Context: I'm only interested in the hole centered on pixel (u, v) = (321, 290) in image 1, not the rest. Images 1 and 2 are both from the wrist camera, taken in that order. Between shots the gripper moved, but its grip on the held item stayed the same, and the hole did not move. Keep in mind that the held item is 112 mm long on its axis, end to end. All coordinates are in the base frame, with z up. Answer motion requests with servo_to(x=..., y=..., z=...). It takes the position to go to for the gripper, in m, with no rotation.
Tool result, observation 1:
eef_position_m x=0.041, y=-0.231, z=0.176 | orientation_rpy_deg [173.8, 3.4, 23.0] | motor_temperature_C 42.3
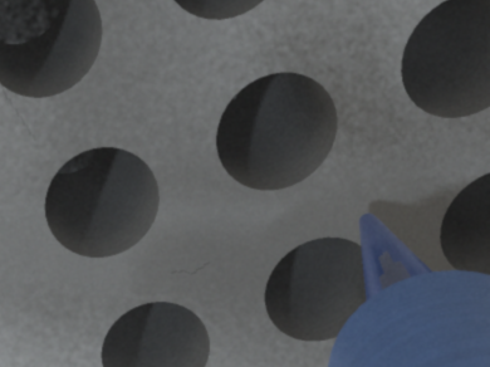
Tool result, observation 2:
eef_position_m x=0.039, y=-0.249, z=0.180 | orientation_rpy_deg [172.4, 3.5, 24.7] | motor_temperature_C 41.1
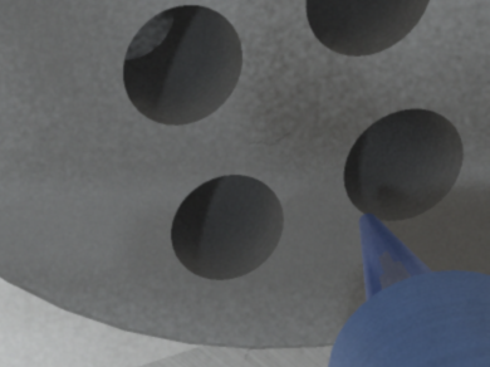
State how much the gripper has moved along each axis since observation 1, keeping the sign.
x=-0.002, y=-0.018, z=0.004
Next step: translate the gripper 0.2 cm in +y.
servo_to(x=0.039, y=-0.247, z=0.180)
